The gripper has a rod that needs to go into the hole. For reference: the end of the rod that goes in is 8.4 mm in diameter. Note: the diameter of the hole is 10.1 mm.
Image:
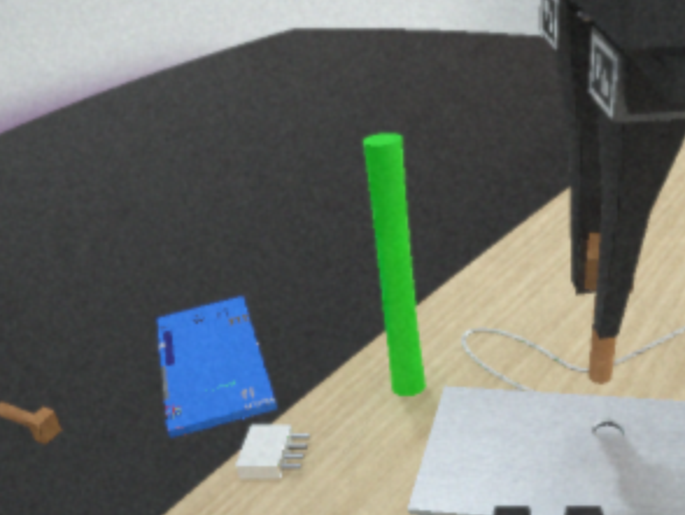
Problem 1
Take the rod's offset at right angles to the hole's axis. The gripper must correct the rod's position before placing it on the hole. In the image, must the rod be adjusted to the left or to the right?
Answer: To the right
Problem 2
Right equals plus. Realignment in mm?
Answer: 4 mm
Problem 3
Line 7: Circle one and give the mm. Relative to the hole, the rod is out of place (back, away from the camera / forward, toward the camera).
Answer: Back, away from the camera, 7 mm
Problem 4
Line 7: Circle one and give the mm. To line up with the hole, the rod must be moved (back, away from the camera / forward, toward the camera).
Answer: Forward, toward the camera, 7 mm
